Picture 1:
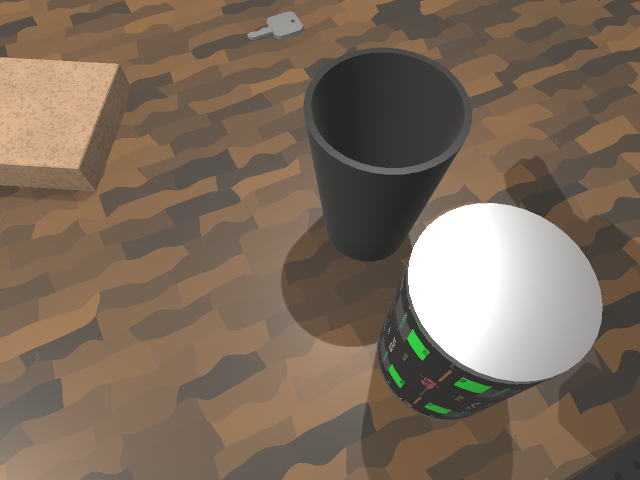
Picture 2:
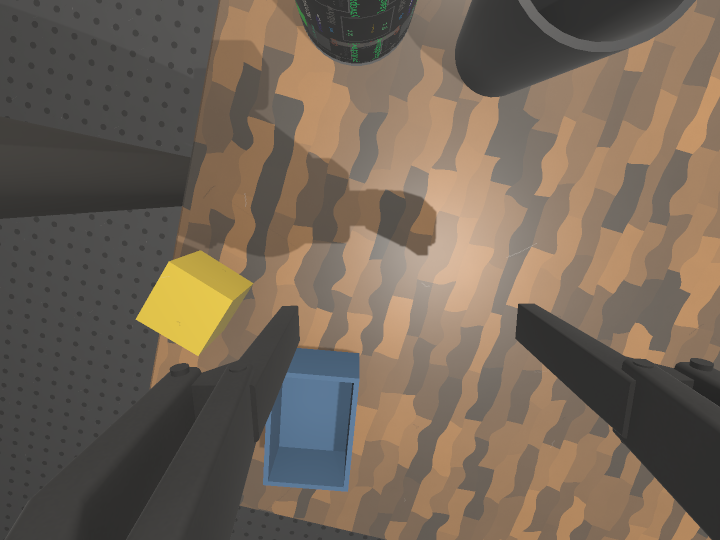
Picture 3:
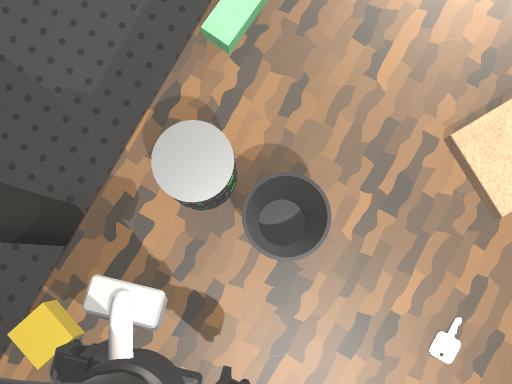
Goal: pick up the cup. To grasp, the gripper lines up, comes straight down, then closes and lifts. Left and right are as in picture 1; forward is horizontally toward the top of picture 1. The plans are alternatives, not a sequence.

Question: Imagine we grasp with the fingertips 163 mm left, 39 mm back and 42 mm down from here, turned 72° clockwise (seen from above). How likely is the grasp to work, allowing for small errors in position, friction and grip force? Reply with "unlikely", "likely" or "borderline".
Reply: likely

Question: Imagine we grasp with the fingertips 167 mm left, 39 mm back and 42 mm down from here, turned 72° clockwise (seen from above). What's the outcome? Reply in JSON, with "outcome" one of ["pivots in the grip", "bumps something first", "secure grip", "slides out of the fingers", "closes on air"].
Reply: {"outcome": "secure grip"}

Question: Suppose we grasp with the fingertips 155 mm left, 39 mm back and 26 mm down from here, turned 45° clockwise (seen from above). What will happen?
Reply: It's held firmly, and lifts cleanly.

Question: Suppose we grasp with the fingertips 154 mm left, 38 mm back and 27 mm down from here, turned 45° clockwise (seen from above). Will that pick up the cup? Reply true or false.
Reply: true

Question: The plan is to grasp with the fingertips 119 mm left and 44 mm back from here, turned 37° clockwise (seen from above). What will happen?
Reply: The fingers miss it, and close on air.

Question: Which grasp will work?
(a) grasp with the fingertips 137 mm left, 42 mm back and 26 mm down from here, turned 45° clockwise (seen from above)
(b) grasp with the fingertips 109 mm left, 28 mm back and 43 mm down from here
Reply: (a)

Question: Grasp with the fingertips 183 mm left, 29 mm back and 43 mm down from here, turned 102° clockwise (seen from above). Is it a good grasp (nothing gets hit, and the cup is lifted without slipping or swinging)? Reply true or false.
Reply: false

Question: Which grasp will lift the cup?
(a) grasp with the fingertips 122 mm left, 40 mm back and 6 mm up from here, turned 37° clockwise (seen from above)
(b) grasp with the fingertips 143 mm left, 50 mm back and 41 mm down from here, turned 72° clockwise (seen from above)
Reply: (b)
